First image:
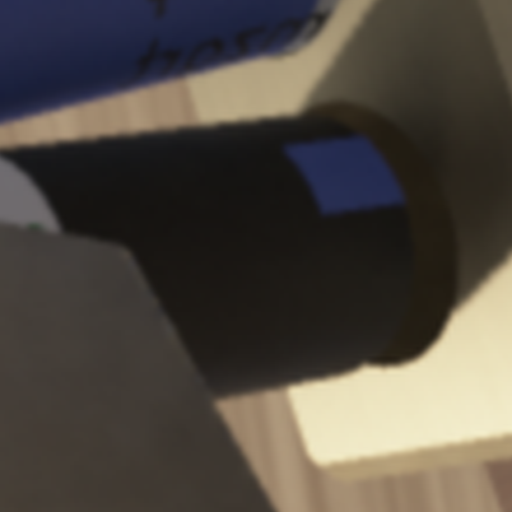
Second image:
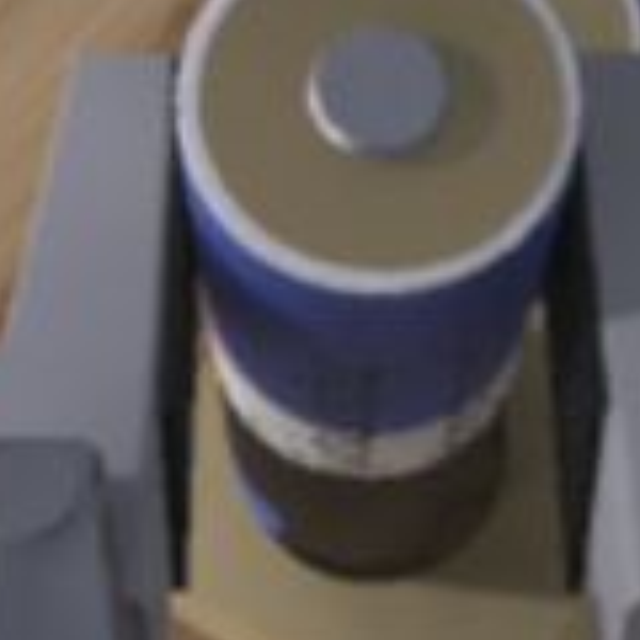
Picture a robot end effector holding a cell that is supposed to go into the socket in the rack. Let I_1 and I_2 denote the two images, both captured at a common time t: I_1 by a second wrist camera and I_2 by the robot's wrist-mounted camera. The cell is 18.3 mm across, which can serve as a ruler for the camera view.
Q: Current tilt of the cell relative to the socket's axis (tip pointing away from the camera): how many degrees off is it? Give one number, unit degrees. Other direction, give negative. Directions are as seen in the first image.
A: +6.6
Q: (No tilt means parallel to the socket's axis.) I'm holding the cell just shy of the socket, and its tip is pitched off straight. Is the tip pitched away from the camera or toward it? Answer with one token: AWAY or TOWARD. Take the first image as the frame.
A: AWAY
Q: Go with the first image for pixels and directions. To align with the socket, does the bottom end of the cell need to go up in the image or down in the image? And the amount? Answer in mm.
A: down, 0.2 mm
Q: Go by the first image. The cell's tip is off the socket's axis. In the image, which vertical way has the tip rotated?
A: Down
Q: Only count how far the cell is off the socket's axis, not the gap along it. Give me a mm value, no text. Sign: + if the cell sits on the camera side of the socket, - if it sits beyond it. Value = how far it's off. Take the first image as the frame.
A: -0.8
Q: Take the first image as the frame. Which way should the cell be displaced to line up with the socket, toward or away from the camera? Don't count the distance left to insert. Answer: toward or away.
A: toward
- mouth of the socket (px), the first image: [356, 235]
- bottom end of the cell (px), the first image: [313, 246]
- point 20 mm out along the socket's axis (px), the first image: [115, 307]
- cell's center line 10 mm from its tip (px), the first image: [200, 263]
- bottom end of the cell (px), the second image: [359, 434]
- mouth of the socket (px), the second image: [373, 450]
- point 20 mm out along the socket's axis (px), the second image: [331, 387]
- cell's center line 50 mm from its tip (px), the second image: [373, 203]
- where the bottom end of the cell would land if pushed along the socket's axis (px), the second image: [365, 443]
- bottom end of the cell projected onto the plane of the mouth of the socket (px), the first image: [348, 235]
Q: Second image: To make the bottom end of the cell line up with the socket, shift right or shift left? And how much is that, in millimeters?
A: right, 0.6 mm
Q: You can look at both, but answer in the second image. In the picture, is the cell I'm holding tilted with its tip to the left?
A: Yes
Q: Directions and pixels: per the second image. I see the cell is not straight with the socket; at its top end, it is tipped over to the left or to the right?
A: It is tipped to the right.
